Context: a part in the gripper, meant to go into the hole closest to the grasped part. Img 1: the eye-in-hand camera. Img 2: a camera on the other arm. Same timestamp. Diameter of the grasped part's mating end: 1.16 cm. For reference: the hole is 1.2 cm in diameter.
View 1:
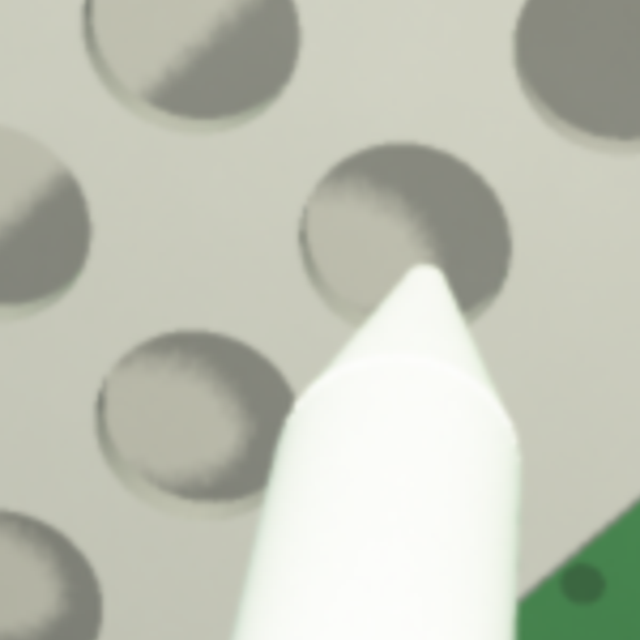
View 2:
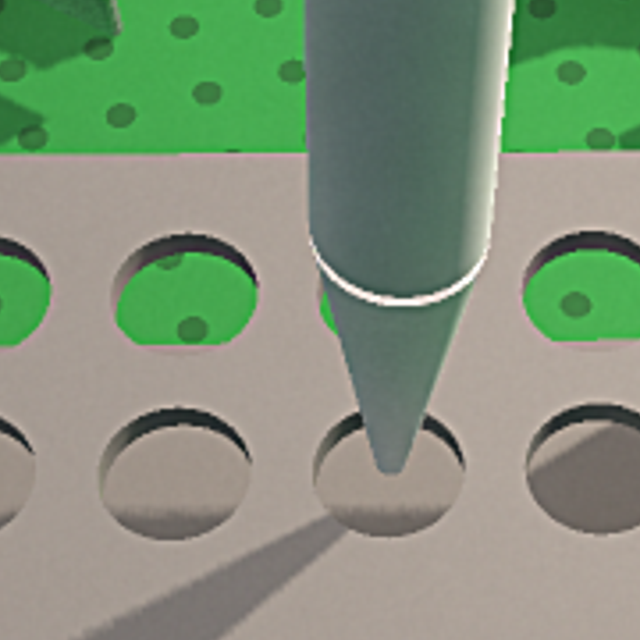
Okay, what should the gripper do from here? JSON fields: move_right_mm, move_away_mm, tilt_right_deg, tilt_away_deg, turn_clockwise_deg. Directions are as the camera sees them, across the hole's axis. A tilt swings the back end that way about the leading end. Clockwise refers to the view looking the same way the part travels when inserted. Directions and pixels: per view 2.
{"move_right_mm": -0.2, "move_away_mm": 1.7, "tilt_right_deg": -5, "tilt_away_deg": 0, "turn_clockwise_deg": 0}

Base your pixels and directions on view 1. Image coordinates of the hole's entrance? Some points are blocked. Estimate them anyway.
[405, 243]

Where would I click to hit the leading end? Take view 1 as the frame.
[424, 286]

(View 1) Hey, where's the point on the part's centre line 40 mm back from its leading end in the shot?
[388, 548]

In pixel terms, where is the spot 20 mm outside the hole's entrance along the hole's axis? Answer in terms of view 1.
[367, 375]

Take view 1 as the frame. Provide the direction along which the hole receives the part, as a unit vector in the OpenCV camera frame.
[0.00, -0.41, 0.91]

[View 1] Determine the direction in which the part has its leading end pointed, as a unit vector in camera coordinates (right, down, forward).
[-0.06, -0.36, 0.93]

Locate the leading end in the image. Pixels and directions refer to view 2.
[390, 462]

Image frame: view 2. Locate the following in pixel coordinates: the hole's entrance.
[388, 470]

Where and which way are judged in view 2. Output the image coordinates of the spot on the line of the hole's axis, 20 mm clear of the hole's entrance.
[371, 330]

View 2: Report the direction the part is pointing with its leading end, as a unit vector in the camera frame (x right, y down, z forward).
[-0.12, 0.42, 0.90]

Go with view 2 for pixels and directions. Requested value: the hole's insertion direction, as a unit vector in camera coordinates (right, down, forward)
[-0.04, 0.41, 0.91]

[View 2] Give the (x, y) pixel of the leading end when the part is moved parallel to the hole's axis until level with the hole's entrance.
[393, 489]

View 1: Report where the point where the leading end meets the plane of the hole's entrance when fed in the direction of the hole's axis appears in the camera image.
[431, 259]
